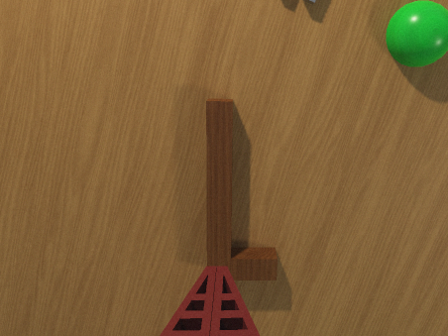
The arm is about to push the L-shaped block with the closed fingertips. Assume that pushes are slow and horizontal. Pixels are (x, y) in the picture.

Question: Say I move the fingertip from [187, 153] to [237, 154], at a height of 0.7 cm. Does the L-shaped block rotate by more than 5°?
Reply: Yes
